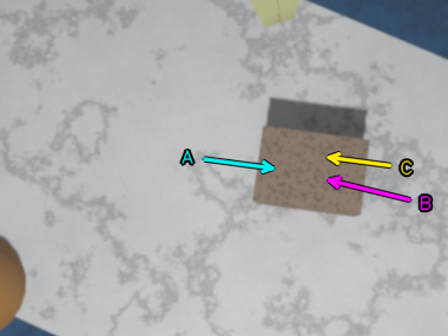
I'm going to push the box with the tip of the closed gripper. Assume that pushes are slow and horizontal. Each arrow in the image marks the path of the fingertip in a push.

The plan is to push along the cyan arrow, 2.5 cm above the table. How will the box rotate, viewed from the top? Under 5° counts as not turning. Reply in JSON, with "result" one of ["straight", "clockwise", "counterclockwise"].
{"result": "straight"}
